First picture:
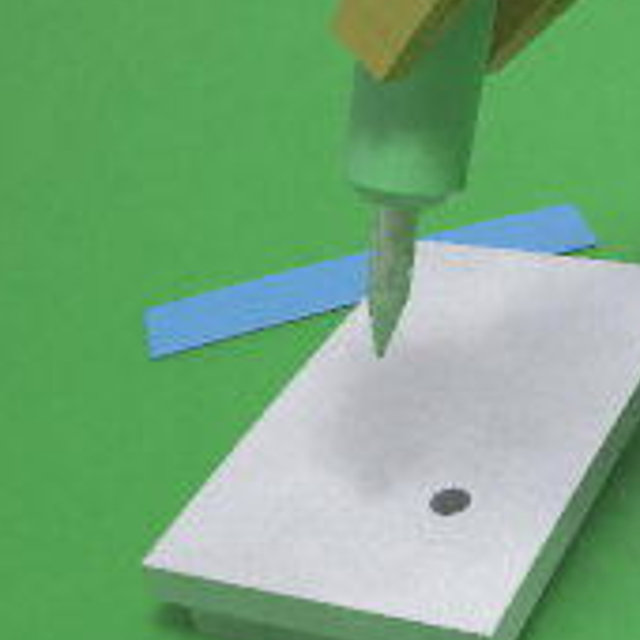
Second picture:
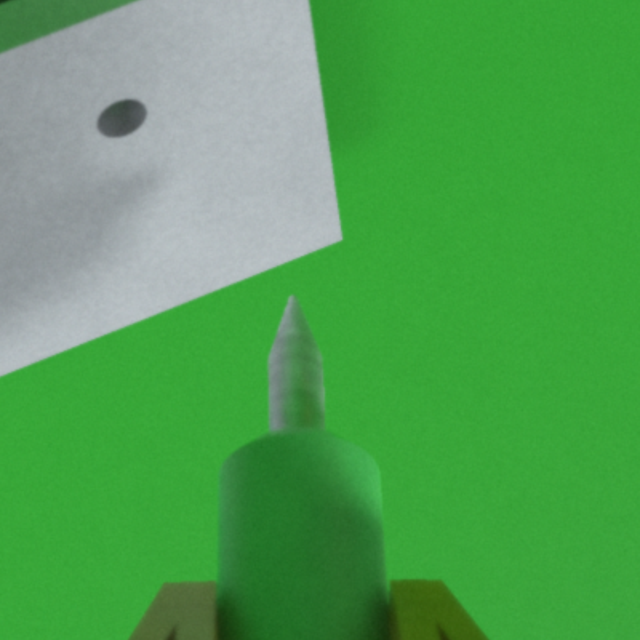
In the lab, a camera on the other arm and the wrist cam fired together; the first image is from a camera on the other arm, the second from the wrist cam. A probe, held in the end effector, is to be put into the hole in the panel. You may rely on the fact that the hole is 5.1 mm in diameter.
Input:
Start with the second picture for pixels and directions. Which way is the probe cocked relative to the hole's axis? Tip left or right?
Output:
right
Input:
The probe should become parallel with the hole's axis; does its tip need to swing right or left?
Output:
left
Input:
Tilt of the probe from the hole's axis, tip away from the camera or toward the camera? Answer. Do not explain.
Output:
away
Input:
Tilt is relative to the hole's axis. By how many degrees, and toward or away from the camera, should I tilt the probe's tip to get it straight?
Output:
9.8 degrees, toward the camera.
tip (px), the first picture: x=379, y=357
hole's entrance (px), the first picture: x=450, y=501
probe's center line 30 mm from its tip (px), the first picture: x=417, y=81
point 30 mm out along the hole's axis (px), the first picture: x=412, y=289
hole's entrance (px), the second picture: x=121, y=118
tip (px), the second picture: x=293, y=297
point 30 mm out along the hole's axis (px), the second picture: x=231, y=359
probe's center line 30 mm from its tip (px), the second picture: x=301, y=589
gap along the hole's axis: 25.8 mm
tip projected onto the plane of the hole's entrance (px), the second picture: x=195, y=97
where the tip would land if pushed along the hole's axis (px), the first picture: x=416, y=539
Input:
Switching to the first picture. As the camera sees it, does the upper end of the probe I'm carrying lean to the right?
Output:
Yes
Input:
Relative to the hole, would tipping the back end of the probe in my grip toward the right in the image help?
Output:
No
